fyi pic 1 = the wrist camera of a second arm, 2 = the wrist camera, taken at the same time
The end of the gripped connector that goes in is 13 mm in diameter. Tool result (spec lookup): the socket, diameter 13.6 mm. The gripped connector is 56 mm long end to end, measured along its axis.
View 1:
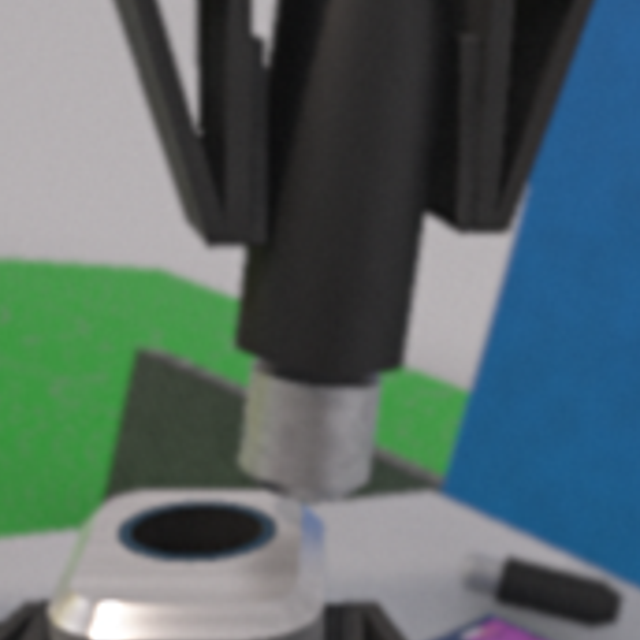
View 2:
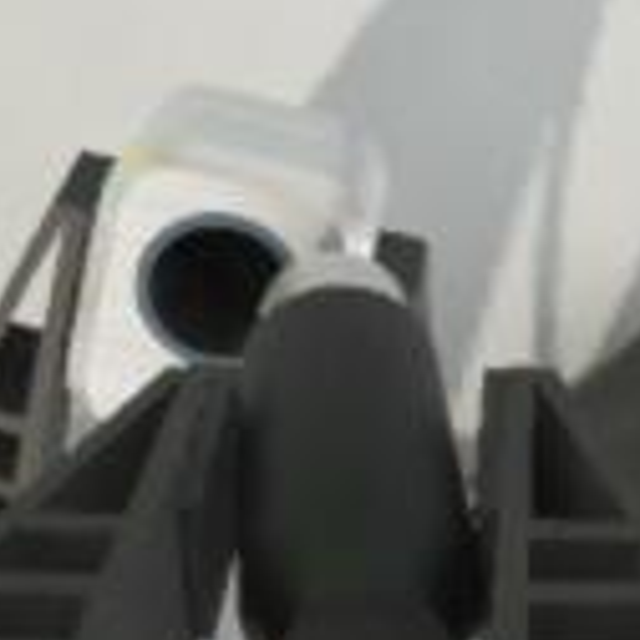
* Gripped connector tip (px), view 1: (302, 487)
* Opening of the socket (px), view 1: (197, 530)
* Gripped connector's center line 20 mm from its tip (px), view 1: (327, 293)
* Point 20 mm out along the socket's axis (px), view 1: (189, 337)
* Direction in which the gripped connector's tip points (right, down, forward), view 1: [-0.13, 0.93, 0.34]
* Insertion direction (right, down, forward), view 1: [0.00, 0.92, 0.40]
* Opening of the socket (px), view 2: (219, 292)
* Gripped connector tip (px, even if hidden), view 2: (333, 309)
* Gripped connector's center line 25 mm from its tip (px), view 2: (345, 438)
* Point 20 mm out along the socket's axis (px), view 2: (182, 393)
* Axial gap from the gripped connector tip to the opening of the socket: 3.5 mm
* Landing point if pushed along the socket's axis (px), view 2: (337, 293)
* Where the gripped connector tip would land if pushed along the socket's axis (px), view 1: (302, 518)

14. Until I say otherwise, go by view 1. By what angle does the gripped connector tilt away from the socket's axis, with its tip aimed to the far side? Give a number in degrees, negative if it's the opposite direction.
-3

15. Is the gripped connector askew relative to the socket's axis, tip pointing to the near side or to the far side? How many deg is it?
3° to the near side

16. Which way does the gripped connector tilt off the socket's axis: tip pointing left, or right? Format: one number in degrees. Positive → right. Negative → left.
-8

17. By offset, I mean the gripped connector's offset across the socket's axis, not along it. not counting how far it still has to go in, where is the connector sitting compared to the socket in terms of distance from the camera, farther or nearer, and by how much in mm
farther, 2.3 mm

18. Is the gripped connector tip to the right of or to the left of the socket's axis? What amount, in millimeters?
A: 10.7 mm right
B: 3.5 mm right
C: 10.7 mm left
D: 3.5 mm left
A

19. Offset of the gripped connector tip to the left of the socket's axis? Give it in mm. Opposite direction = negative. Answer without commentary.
-10.7
